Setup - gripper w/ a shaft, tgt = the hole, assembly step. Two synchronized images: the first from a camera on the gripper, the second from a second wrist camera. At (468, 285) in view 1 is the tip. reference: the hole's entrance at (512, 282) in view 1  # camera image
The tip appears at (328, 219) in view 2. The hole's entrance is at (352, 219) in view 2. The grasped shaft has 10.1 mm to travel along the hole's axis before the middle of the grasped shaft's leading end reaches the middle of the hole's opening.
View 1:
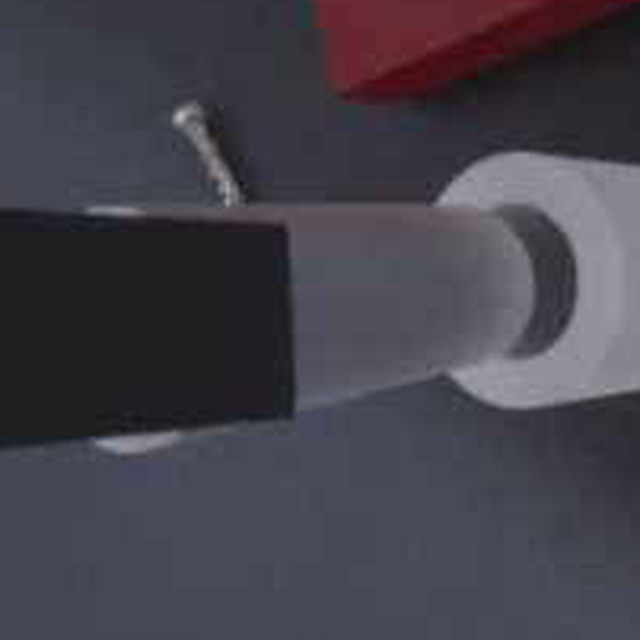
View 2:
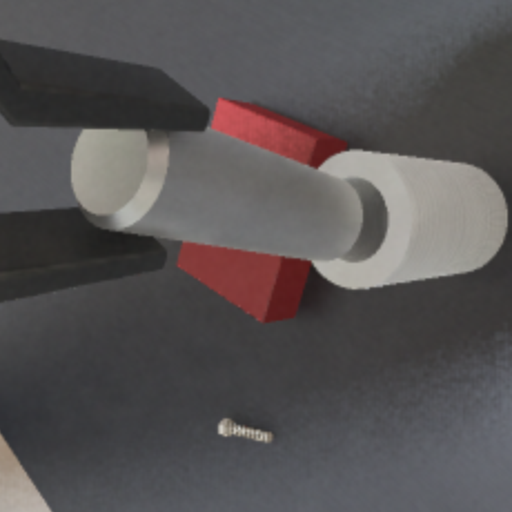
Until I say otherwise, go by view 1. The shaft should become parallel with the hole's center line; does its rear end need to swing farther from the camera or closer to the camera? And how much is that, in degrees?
11 deg farther

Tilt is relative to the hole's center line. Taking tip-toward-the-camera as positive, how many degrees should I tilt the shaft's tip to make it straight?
11 degrees

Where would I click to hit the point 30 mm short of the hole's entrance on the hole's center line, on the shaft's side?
(362, 286)

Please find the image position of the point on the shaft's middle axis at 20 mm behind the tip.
(391, 295)

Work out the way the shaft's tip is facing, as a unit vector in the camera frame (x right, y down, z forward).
[0.41, -0.16, 0.90]

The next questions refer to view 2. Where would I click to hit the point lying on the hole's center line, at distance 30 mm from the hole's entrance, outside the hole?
(269, 221)

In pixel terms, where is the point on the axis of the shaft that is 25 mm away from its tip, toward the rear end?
(268, 203)

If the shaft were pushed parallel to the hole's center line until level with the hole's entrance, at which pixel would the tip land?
(353, 219)

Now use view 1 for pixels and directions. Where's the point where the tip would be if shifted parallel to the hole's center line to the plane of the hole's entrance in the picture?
(514, 283)
